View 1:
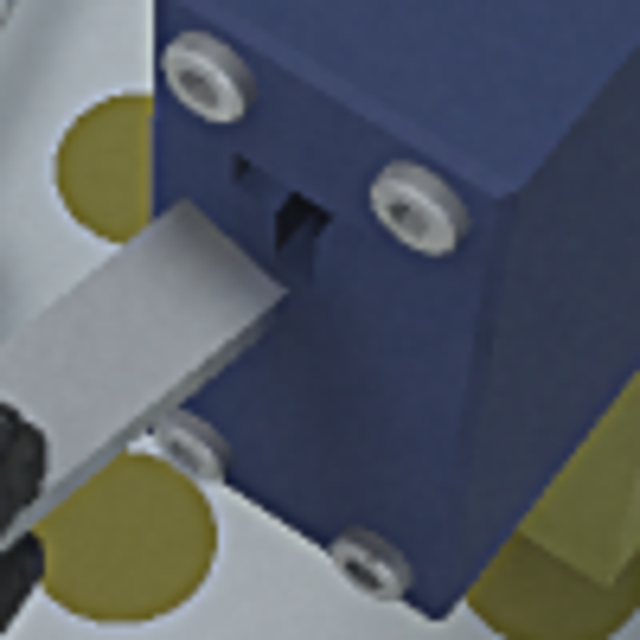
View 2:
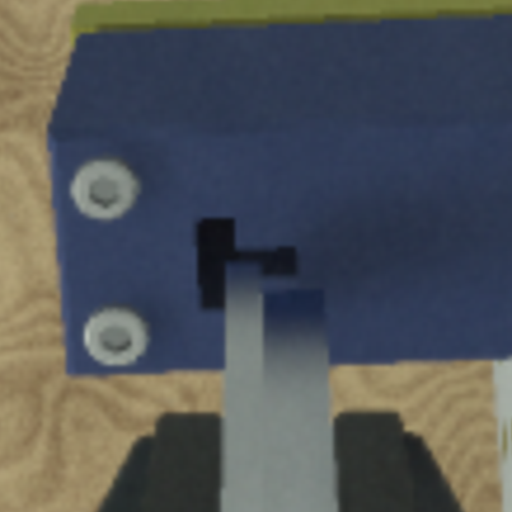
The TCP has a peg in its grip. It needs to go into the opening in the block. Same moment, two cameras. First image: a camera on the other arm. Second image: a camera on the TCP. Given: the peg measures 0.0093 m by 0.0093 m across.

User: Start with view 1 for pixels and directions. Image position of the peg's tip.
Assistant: (231, 279)
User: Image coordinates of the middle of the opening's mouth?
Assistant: (295, 233)
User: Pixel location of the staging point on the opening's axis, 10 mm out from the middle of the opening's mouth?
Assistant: (203, 343)
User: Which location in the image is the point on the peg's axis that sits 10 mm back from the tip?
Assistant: (117, 373)
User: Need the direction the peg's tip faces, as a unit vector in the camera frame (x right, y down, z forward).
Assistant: [0.74, -0.59, 0.33]
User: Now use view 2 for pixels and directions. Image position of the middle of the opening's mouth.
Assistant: (247, 263)
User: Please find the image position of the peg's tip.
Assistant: (275, 301)
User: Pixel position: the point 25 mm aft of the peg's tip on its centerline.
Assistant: (279, 492)
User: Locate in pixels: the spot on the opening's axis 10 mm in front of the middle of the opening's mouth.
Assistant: (246, 313)
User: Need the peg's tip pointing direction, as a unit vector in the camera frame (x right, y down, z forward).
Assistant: [-0.02, -0.45, 0.90]
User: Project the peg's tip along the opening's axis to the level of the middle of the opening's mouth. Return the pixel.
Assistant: (275, 282)
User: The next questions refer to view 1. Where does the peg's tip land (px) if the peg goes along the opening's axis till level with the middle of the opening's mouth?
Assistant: (267, 237)
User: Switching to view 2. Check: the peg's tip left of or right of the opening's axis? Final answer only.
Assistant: right
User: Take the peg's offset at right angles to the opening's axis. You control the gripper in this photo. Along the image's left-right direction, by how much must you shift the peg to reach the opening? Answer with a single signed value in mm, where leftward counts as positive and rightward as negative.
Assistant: +2.8 mm
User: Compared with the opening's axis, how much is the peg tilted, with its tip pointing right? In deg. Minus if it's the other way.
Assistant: -1
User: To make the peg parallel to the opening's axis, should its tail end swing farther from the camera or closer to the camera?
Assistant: closer
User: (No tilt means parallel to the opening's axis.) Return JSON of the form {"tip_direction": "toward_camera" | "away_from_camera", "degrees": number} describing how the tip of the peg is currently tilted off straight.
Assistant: {"tip_direction": "toward_camera", "degrees": 10}
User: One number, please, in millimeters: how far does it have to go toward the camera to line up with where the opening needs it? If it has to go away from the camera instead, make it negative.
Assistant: +2.0 mm
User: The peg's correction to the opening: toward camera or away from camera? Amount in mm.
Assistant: Toward camera, 2.0 mm.
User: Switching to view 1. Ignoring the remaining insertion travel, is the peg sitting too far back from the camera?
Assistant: Yes.
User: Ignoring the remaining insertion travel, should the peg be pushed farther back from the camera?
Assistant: No.
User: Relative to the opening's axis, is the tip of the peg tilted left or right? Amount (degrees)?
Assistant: right, 10°
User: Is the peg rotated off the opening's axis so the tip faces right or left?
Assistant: right
